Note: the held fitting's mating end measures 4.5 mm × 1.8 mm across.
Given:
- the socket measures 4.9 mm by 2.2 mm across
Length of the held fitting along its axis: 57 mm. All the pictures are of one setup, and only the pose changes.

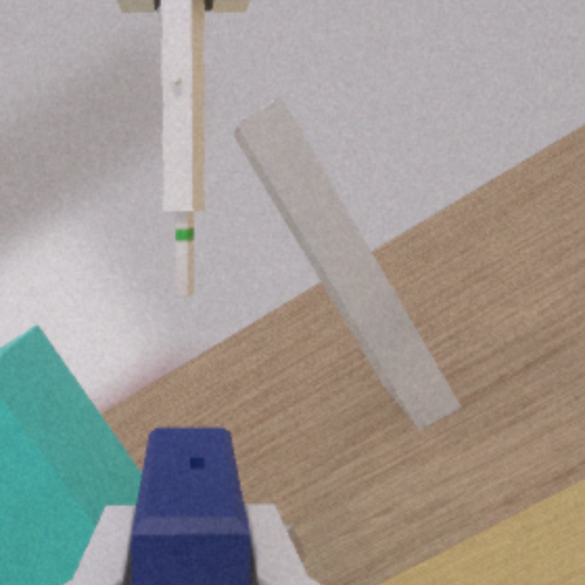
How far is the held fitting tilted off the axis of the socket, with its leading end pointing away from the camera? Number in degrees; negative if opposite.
0
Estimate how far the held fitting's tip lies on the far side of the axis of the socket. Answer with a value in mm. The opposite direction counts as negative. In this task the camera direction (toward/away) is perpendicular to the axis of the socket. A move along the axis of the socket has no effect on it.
-2
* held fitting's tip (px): (185, 295)
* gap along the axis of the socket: 27 mm

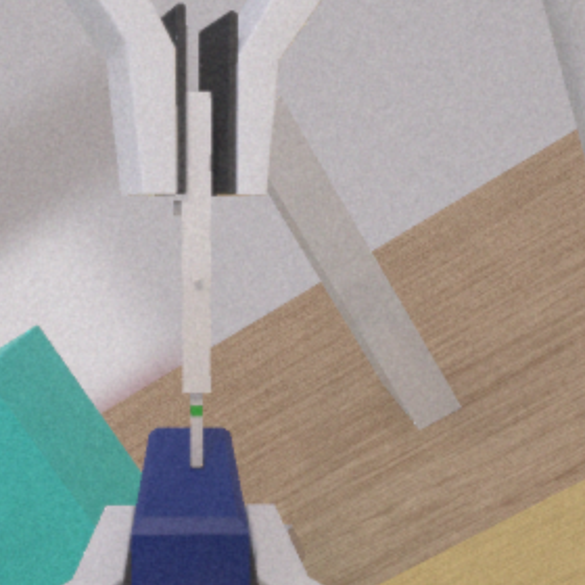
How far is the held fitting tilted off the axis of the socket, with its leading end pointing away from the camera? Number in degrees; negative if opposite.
0
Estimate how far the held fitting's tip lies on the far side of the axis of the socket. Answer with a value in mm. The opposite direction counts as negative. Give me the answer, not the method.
0
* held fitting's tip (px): (196, 462)
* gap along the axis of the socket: 0 mm

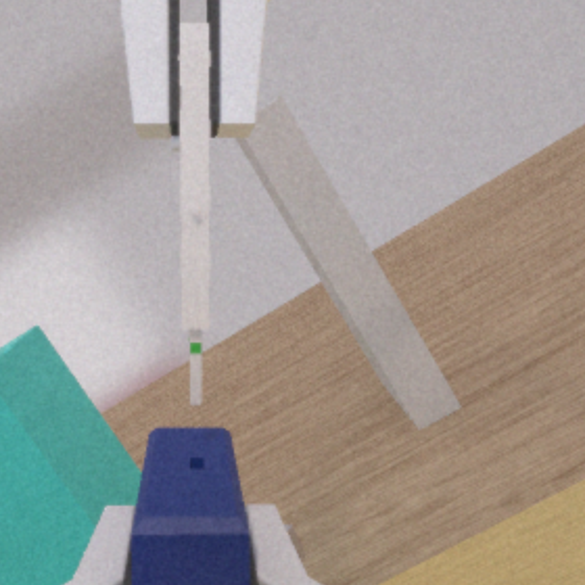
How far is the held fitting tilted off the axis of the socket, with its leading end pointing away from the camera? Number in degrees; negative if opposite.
0
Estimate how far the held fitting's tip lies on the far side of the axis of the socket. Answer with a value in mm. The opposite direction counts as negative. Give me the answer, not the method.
2
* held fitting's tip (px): (195, 401)
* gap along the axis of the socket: 10 mm

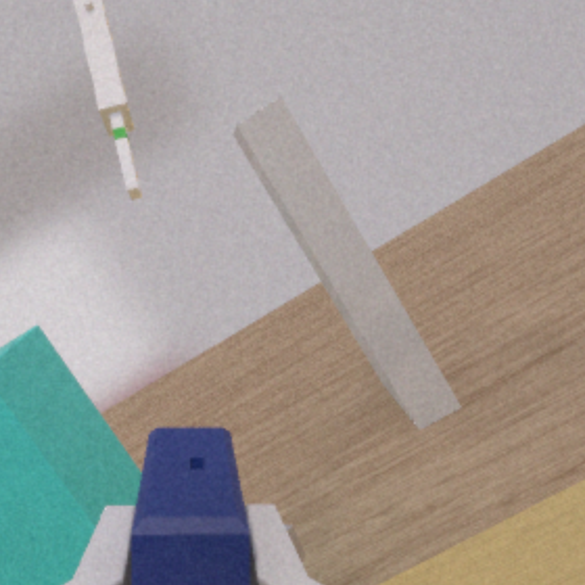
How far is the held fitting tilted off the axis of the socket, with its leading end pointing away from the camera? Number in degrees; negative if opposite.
-22
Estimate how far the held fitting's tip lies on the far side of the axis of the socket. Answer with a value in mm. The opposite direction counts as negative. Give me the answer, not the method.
1
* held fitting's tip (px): (134, 193)
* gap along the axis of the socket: 43 mm

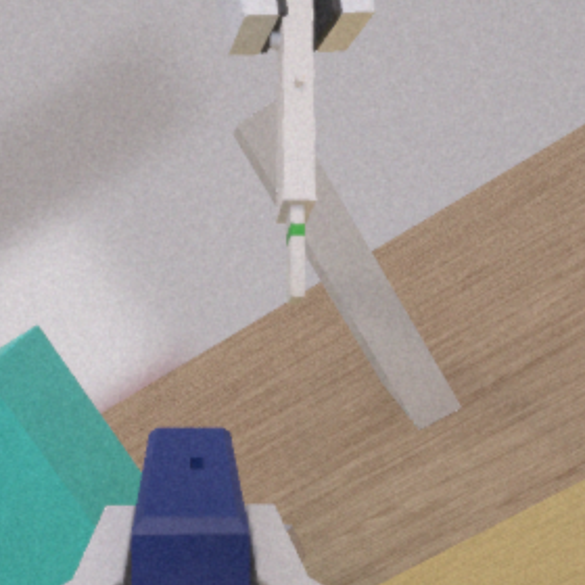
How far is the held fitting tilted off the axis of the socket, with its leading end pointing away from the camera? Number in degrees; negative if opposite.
-23
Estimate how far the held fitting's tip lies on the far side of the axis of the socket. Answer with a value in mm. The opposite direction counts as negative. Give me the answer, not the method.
-12
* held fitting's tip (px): (295, 300)
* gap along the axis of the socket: 28 mm

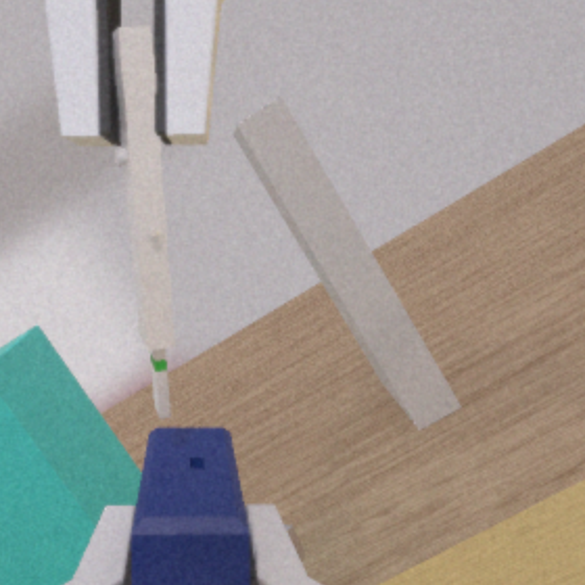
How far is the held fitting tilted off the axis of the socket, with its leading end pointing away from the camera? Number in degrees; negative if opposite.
10
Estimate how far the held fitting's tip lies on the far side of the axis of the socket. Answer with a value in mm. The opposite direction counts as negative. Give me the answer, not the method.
1
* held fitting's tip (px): (162, 412)
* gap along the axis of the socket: 8 mm

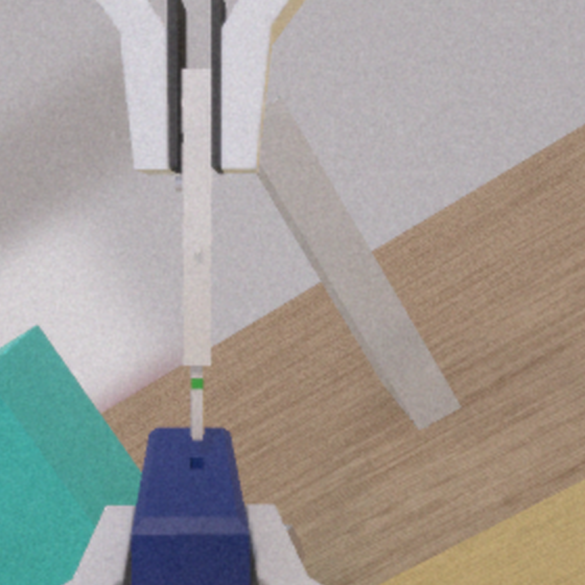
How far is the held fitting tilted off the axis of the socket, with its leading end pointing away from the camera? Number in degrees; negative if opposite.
-1
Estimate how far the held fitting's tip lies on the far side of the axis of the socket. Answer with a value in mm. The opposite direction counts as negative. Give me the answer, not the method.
2
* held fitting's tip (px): (197, 435)
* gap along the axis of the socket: 4 mm

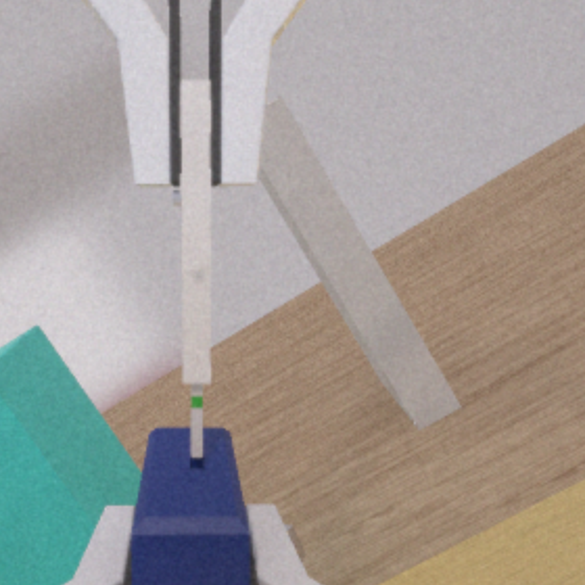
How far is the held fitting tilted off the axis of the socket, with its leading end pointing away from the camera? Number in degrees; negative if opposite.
0
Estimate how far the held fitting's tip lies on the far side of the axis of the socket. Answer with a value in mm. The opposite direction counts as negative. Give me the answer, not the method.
0
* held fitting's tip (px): (196, 453)
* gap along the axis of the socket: 2 mm
